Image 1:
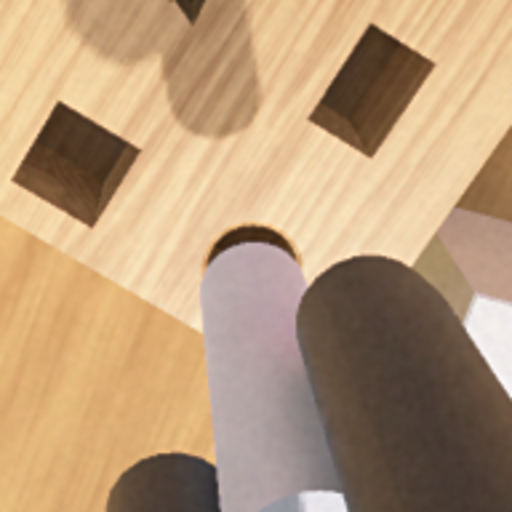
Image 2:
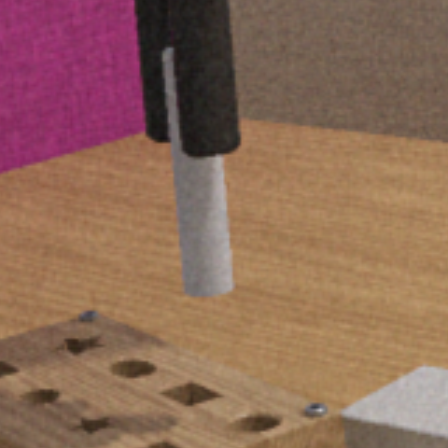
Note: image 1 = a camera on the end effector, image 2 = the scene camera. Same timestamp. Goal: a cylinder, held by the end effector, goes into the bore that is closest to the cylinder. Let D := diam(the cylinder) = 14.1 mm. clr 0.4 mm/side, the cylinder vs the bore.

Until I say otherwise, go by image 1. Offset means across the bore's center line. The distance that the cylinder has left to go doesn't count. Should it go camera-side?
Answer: No.

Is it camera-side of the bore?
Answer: Yes.

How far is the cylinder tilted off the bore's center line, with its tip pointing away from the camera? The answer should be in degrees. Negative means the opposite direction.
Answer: 0

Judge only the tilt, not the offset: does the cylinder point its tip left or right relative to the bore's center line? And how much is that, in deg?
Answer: Left, 1 deg
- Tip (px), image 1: (253, 294)
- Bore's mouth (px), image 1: (252, 270)
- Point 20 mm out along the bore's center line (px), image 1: (258, 312)
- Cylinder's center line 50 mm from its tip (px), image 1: (291, 464)
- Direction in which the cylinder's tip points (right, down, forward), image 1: [0.00, -0.29, 0.96]
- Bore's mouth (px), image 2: (254, 422)
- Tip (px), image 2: (208, 289)
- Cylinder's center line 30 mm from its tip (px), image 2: (199, 185)
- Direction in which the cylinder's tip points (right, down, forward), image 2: [0.08, 0.99, 0.10]
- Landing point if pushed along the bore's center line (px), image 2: (221, 422)
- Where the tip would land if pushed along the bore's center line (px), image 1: (241, 214)
